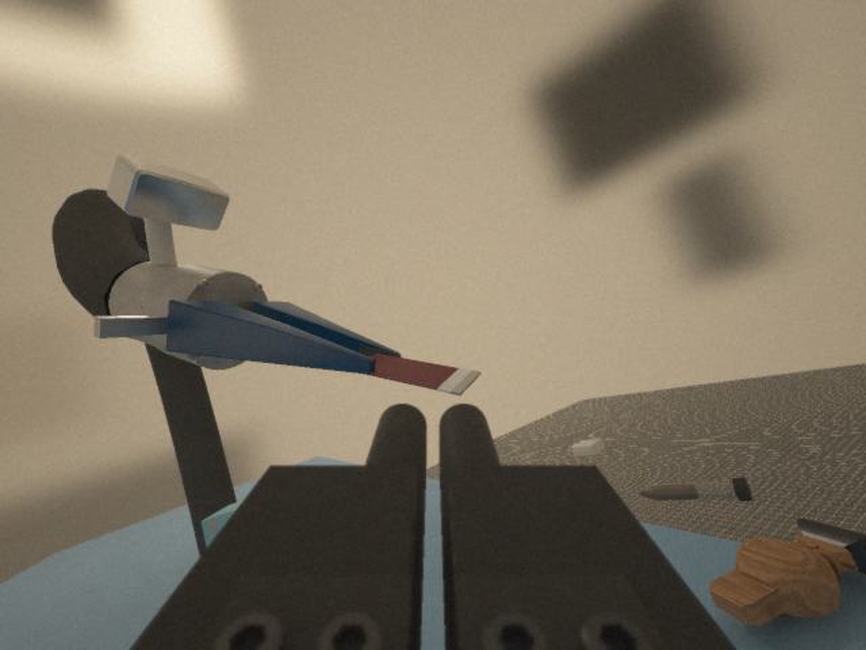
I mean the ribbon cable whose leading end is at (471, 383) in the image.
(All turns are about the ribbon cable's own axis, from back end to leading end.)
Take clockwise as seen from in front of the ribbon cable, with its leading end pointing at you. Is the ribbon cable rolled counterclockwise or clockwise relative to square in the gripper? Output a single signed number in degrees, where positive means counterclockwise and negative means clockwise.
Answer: 17
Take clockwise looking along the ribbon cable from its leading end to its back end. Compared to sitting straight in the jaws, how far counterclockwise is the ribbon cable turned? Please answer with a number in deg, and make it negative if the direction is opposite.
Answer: 17
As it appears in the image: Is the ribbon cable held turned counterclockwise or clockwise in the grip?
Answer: Counterclockwise
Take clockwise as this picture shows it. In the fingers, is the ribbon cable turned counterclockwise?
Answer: Yes
